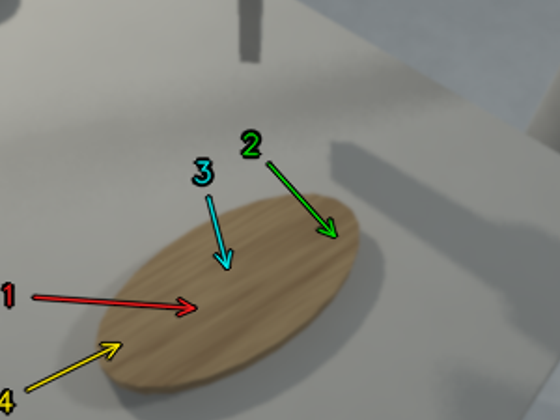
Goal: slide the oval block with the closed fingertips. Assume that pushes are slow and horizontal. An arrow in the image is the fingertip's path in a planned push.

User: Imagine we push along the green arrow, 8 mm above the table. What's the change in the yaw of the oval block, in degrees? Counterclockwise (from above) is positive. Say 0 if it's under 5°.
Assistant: -27
